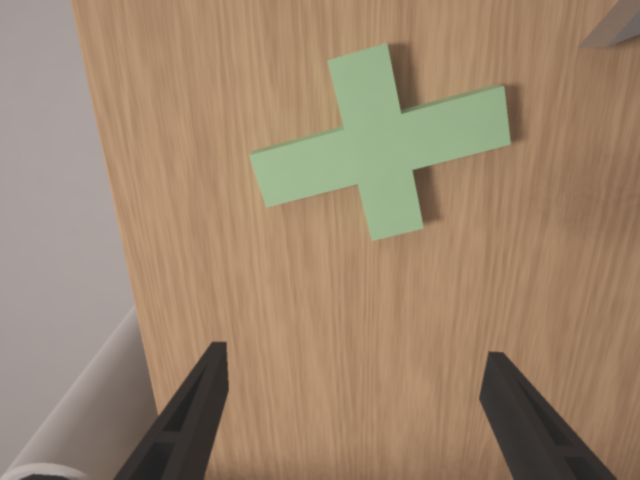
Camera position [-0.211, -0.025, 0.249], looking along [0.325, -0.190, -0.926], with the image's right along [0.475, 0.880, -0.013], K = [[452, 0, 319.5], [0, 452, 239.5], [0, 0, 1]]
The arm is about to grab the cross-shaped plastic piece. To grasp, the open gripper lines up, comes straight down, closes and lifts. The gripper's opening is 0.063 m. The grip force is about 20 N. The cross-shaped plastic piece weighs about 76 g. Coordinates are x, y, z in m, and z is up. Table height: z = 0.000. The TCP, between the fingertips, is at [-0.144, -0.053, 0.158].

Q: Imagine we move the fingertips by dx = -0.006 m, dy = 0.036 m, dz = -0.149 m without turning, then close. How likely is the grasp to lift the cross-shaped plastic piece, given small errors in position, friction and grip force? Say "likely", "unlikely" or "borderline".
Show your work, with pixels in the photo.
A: Open fingertips: [335, 153] and [453, 157]
Their height above the table: 0.009 m
Way in: a finger hits the cross-shaped plastic piece at [329, 141].
Answer: unlikely

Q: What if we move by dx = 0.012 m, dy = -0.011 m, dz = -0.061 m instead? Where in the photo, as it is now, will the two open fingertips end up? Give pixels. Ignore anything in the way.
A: [252, 300] and [416, 305]

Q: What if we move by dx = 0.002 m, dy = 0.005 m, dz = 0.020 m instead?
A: [233, 427] and [541, 438]

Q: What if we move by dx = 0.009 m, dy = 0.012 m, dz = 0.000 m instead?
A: [289, 374] and [543, 383]

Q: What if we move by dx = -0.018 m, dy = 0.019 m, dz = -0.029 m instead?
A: [269, 229] and [490, 237]

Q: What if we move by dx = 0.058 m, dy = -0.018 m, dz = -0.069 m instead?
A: [296, 377] and [440, 383]

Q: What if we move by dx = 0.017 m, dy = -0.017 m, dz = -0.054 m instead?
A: [244, 324] and [411, 330]

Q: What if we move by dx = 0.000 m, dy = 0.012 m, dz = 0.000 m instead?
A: [271, 346] and [532, 356]

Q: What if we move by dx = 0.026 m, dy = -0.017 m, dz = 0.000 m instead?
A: [226, 459] and [457, 468]
